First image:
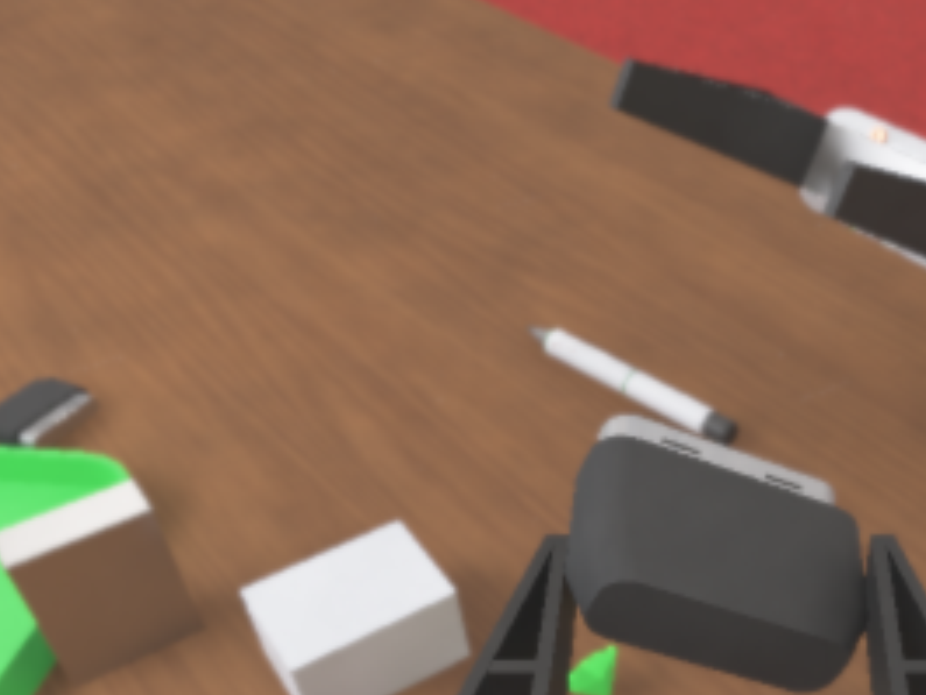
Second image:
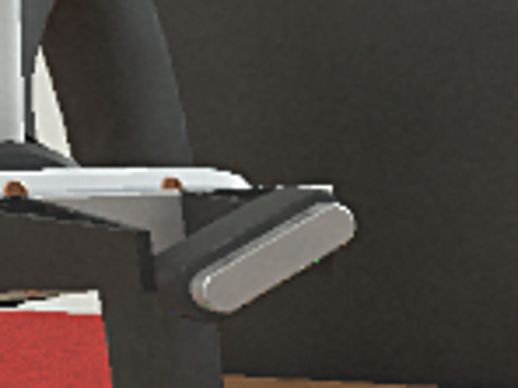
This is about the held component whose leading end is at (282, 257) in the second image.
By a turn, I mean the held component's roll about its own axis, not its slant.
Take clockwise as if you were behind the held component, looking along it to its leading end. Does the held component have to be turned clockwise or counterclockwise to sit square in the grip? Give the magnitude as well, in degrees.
25° counterclockwise
